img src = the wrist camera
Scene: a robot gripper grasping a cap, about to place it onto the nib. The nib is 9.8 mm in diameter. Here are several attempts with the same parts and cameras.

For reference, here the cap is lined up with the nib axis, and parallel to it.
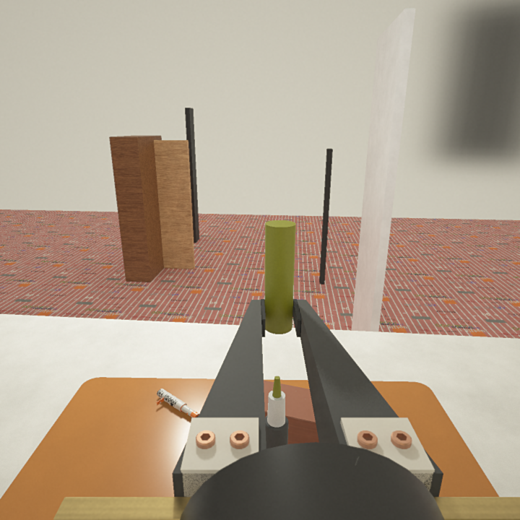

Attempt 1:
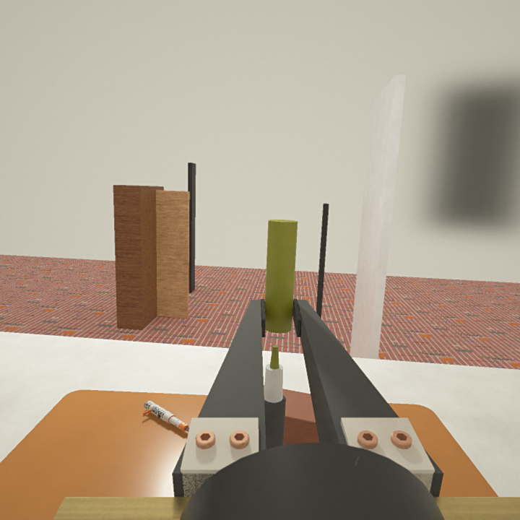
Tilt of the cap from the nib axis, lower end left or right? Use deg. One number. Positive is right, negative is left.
0
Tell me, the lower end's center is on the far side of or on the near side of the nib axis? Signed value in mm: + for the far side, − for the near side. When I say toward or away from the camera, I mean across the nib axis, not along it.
0
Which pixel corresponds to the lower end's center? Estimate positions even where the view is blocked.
(277, 328)
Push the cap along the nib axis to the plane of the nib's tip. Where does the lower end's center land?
(276, 346)
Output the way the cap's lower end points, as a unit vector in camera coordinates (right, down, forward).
[-0.04, 0.98, 0.18]
